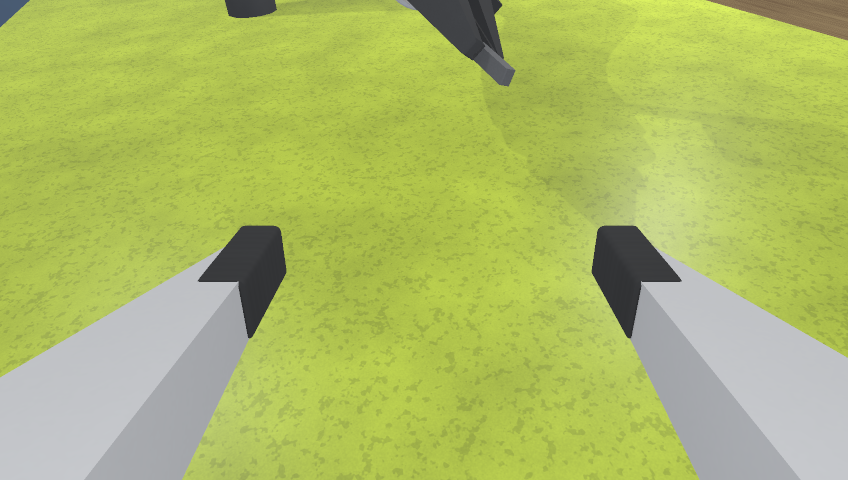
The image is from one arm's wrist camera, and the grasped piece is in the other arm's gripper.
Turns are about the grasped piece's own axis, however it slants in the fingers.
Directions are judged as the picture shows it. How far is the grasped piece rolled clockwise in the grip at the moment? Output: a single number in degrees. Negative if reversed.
-19
